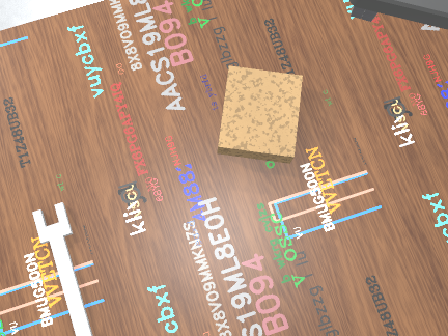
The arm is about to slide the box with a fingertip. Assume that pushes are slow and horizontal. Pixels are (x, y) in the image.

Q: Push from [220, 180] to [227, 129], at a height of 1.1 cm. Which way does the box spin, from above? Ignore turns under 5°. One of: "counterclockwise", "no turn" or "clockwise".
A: clockwise
